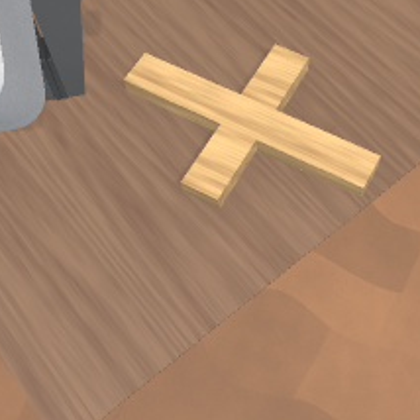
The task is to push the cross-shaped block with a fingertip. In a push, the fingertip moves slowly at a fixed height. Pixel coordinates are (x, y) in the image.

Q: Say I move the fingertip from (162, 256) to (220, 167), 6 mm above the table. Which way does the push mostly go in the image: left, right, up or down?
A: up

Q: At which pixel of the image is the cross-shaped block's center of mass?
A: (248, 122)

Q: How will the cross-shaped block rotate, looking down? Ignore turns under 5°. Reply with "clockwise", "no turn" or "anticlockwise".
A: no turn
